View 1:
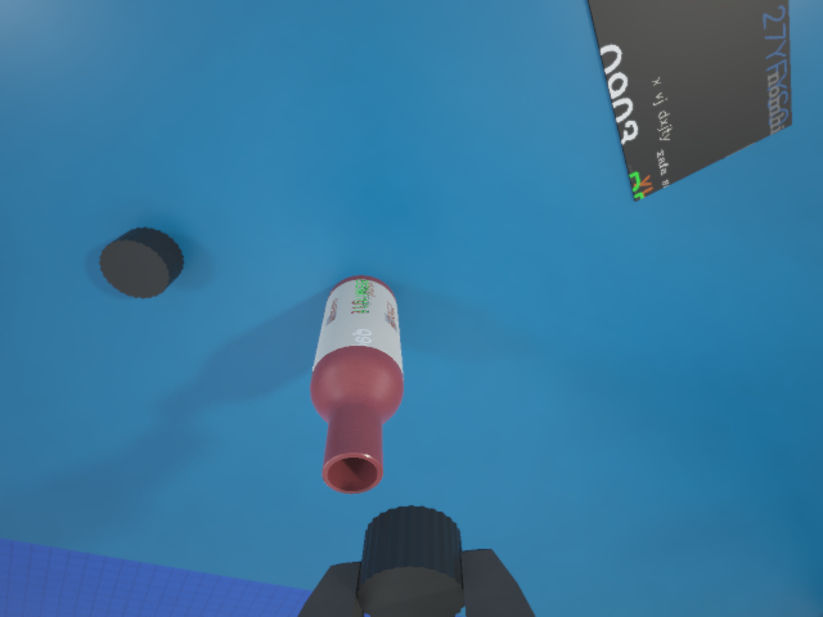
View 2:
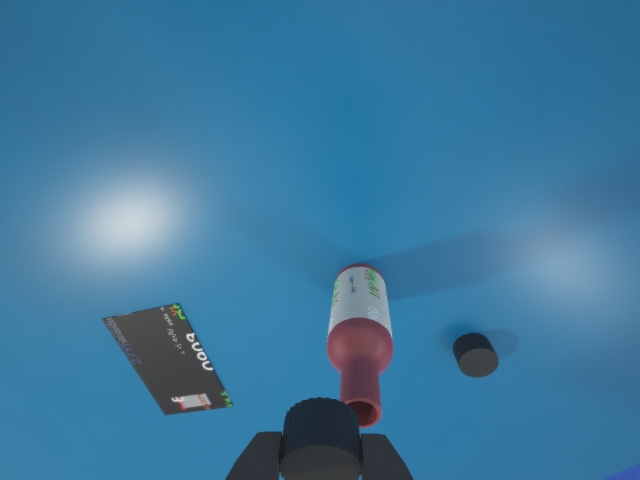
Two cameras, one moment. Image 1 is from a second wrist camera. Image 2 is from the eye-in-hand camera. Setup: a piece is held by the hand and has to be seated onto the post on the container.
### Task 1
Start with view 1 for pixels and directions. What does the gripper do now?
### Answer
Tilt the piece's tail end 6 degrees right and 2 degrees away from the camera, pivoting on its leading end. Shift the piece 13.0 mm left and 6.9 mm towards the camera. Then guide it straight on.
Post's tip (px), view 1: x=352, y=474
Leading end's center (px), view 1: x=412, y=537
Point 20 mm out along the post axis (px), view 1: x=347, y=563
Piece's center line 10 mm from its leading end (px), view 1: x=411, y=585
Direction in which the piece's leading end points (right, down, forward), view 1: [0.01, -0.47, 0.88]
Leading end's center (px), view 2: x=321, y=421
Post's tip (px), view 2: x=359, y=413
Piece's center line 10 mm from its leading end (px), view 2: x=320, y=459
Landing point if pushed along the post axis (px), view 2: x=325, y=388
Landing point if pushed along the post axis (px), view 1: x=409, y=491
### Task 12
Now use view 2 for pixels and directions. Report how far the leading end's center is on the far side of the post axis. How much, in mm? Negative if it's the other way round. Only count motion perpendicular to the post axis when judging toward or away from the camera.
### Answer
-9.6
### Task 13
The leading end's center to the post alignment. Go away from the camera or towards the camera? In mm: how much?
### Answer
Away, 9.6 mm
